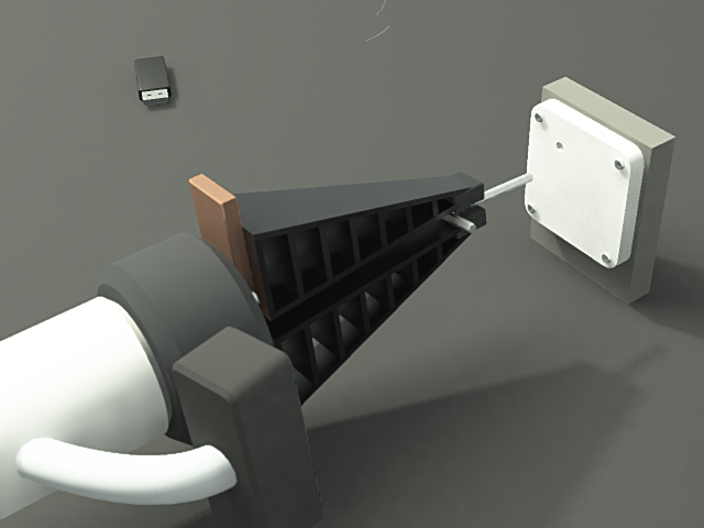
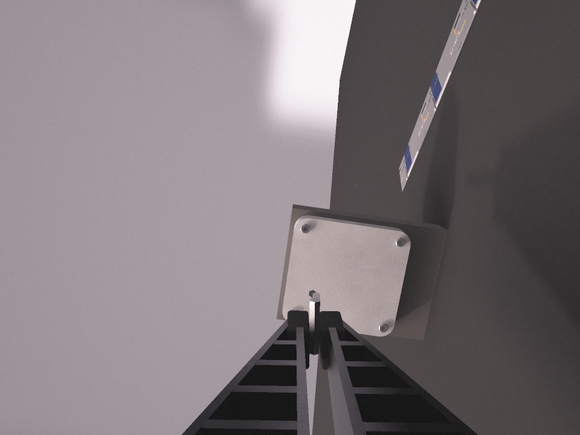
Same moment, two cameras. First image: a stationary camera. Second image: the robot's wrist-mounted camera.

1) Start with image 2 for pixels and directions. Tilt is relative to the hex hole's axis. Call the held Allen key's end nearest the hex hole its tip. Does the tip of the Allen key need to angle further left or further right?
Further left
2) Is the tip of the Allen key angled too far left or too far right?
Too far right
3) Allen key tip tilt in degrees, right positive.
3
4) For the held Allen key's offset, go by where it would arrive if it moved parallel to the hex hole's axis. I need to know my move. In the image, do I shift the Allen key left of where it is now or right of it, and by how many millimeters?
Left of it, 2 mm
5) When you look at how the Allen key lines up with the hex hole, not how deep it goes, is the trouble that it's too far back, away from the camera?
No
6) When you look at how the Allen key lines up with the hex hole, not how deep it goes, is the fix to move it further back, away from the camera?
Yes
